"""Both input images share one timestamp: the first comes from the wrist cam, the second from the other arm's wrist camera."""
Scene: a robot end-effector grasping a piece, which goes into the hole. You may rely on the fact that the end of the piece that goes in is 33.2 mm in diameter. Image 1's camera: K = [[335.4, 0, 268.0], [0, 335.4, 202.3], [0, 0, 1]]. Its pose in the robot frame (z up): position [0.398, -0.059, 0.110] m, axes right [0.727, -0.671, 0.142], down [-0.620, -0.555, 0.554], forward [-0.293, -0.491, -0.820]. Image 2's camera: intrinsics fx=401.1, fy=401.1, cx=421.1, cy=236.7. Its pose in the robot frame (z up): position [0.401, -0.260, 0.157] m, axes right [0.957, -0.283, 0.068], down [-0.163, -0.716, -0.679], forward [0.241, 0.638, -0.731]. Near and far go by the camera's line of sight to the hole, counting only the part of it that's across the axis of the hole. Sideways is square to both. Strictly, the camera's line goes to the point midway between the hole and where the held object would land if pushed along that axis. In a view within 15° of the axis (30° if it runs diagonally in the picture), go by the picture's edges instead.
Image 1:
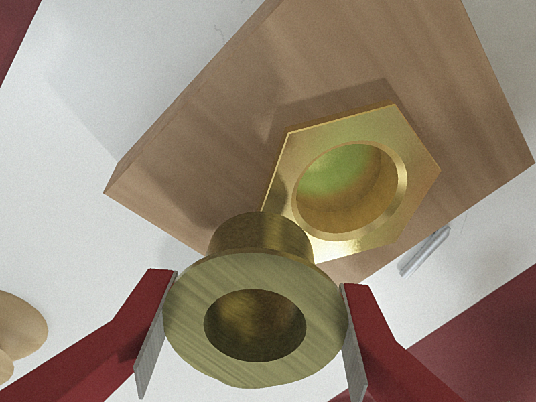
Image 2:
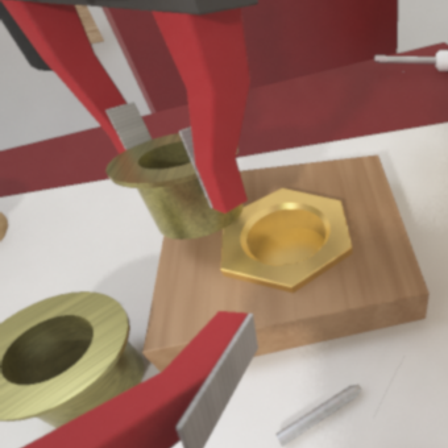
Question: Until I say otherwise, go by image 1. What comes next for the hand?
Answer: Swing the piece's tail end 7° to the right and 9° away from the viewer, pivoting on its leading end. Shift the piece 33 mm to the right and 4 mm toward the viewer. Then push it straight in.
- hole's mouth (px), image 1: [349, 195]
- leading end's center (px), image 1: [260, 257]
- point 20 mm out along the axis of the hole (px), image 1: [374, 235]
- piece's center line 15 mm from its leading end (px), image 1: [257, 290]
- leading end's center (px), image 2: [201, 215]
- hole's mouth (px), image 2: [286, 231]
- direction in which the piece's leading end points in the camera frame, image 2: [0.03, 0.80, 0.60]
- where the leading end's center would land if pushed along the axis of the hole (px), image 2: [208, 228]
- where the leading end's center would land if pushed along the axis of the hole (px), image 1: [257, 240]
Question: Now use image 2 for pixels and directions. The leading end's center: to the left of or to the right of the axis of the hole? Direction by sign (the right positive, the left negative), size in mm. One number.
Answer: -30
